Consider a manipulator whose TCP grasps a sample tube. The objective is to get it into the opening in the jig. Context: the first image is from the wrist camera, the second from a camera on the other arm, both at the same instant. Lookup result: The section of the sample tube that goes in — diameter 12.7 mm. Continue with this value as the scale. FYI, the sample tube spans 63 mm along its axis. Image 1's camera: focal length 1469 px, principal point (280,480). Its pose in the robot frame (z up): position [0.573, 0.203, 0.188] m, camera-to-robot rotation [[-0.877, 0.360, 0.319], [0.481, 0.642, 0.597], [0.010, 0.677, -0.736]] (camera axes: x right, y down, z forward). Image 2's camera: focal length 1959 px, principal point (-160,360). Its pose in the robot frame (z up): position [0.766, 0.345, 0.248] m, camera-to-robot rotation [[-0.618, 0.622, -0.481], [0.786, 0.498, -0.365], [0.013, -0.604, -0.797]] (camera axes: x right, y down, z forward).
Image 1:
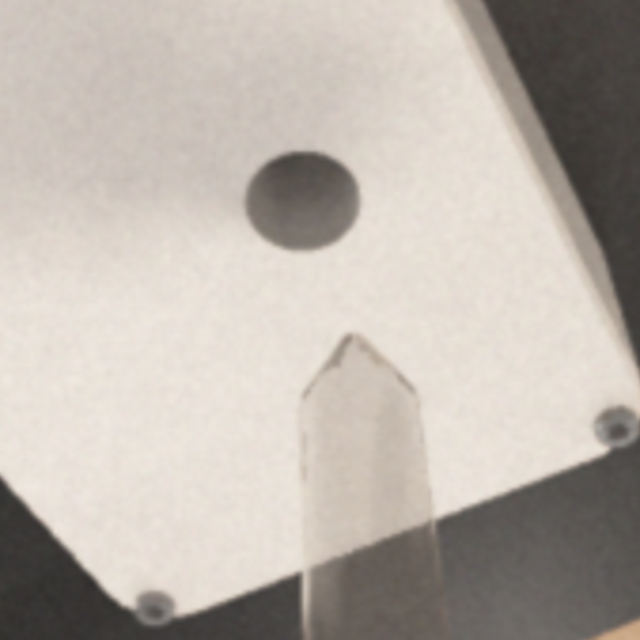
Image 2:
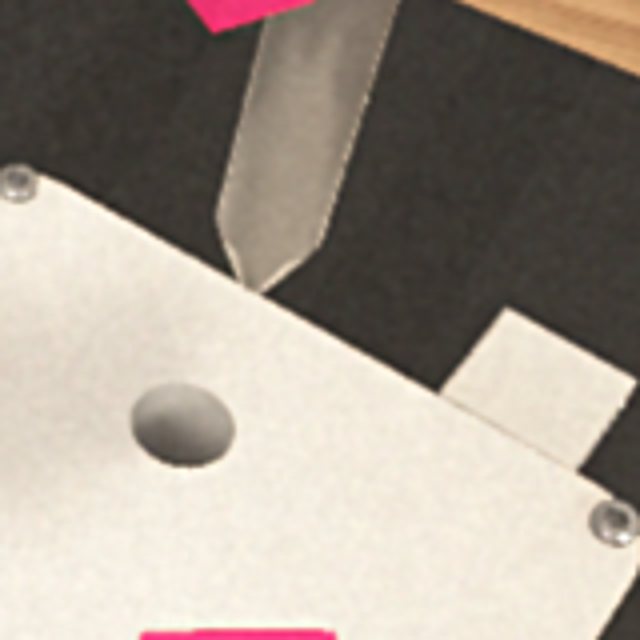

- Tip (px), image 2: (252,283)
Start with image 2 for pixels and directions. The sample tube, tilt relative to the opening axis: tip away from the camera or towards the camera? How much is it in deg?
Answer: 0 degrees
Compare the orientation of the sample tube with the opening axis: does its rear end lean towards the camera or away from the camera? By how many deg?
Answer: 0 degrees
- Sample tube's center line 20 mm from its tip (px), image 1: (363,467)
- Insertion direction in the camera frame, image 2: [-0.01, 0.60, 0.80]
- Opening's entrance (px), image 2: (182,425)
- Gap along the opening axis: 28.1 mm
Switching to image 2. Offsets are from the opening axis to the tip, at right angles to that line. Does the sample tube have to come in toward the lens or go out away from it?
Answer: in
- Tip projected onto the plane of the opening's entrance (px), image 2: (215,415)
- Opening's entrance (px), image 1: (303,202)
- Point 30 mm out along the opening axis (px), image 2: (219,284)
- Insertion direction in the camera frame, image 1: [-0.01, -0.68, 0.74]
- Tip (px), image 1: (353,344)
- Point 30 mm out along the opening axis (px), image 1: (309,352)
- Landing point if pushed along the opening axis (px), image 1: (343,204)
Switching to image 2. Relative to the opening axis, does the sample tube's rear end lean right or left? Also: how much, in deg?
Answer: 0 degrees
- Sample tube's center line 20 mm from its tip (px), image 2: (284,174)
